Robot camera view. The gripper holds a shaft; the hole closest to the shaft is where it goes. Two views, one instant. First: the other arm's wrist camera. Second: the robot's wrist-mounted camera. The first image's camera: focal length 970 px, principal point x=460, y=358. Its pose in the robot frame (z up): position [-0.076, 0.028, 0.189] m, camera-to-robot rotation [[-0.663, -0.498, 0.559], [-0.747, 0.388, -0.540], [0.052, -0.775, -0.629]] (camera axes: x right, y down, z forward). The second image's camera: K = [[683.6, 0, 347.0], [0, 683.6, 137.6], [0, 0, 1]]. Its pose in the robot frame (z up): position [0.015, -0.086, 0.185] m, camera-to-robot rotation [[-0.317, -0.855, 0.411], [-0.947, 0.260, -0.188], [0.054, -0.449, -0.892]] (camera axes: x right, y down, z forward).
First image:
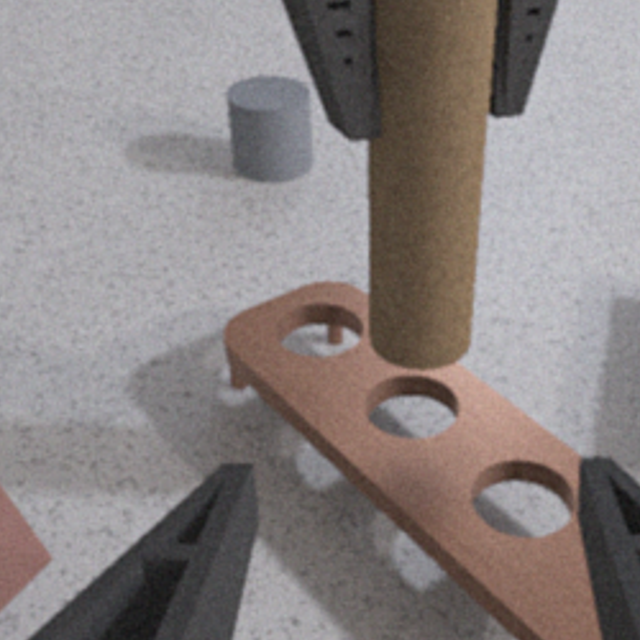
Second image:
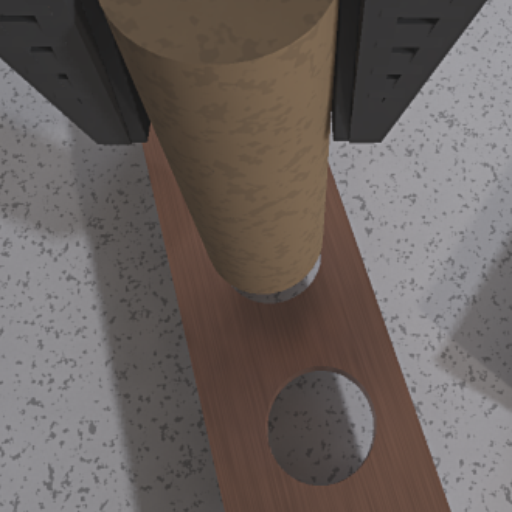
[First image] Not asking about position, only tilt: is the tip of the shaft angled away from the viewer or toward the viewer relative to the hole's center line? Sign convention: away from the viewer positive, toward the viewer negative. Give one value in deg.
0
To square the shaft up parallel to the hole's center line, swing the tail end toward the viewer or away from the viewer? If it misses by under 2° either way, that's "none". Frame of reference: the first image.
none
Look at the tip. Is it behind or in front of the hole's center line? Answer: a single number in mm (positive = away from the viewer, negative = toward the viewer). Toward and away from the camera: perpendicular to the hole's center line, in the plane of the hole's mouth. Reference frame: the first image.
-3.8
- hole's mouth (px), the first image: x=412, y=405
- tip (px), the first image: x=420, y=337
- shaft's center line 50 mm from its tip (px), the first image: x=426, y=147
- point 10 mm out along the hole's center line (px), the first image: x=412, y=376
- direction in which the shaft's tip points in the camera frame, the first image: [-0.05, 0.78, 0.63]
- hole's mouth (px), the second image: x=271, y=253
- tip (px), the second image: x=265, y=236
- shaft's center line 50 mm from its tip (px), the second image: x=246, y=127
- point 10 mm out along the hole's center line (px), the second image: x=269, y=240
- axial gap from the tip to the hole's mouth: 25.2 mm
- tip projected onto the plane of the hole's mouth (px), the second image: x=270, y=269
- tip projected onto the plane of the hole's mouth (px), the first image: x=417, y=415
